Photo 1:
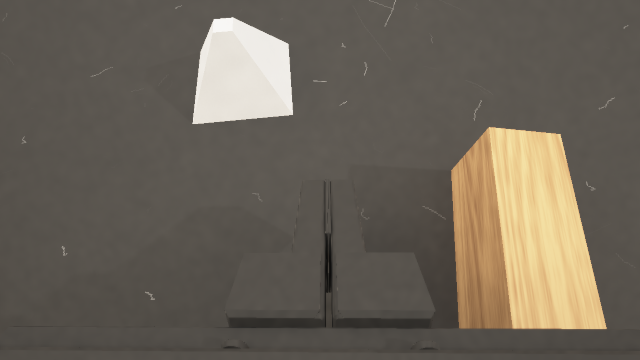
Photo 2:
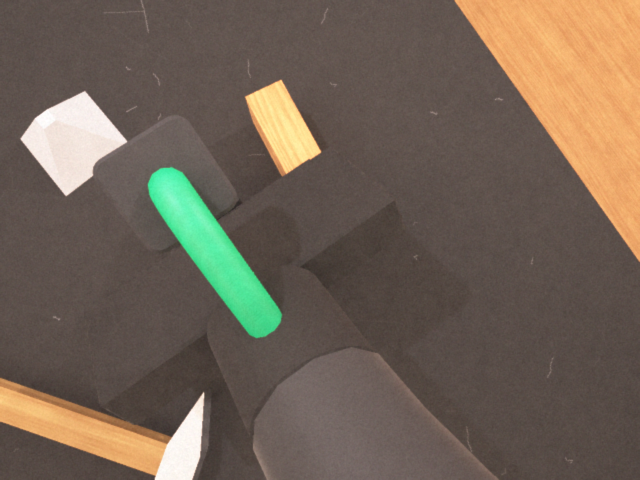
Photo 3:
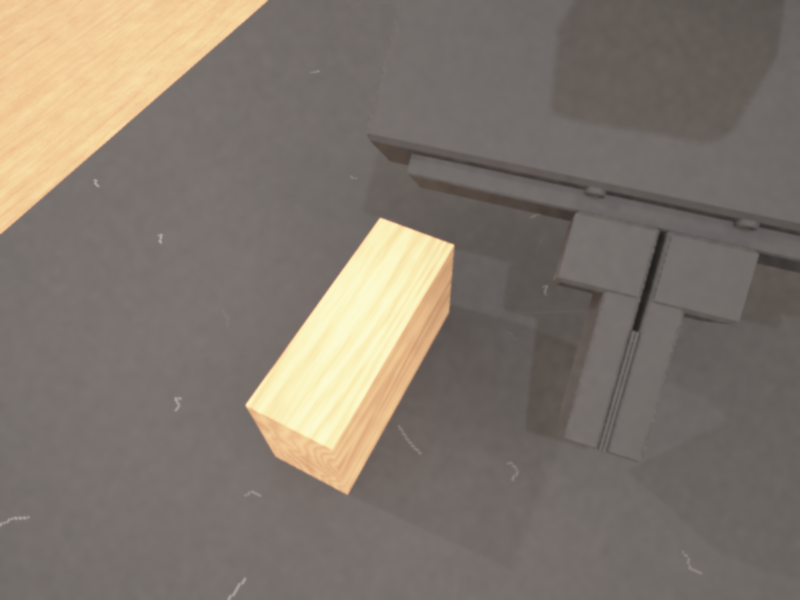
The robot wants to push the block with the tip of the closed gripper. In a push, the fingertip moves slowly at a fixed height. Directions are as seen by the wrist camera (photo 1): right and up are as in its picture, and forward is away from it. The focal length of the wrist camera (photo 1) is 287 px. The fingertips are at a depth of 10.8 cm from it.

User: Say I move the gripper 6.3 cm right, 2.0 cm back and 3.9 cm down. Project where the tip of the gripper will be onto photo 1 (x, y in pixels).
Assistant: (533, 339)

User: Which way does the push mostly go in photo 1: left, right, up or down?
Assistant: right

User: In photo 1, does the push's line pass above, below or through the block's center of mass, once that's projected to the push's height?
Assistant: Below it

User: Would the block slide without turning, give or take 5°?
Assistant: No

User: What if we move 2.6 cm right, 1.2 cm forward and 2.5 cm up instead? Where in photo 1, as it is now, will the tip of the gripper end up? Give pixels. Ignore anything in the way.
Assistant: (389, 144)

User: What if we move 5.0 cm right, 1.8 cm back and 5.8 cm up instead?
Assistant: (490, 27)
